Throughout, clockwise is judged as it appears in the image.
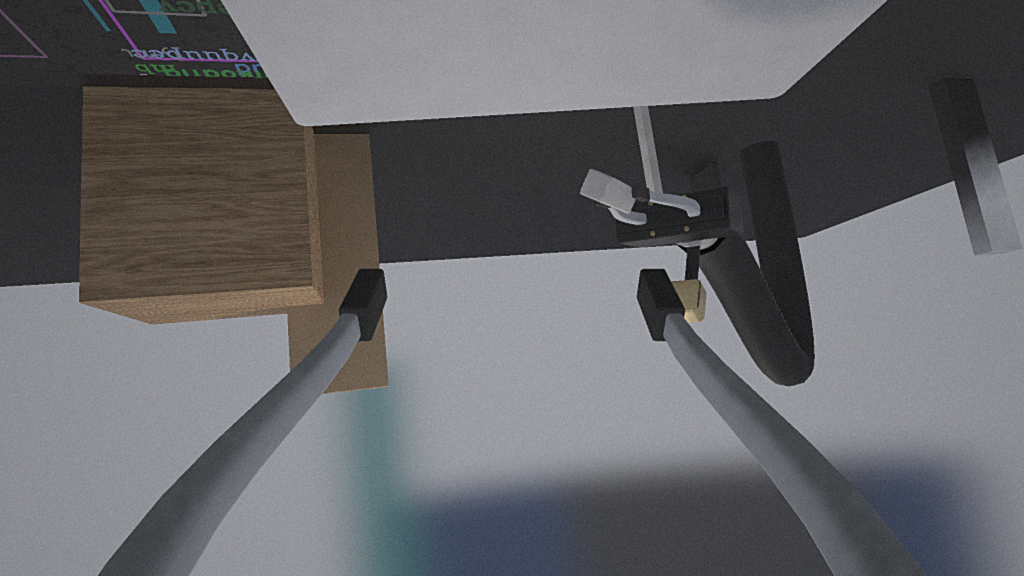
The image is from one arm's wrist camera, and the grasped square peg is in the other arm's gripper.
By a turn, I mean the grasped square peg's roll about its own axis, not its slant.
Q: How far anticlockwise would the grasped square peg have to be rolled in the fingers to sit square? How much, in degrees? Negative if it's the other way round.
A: 30
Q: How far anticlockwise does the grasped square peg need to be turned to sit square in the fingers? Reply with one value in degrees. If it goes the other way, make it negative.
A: 30
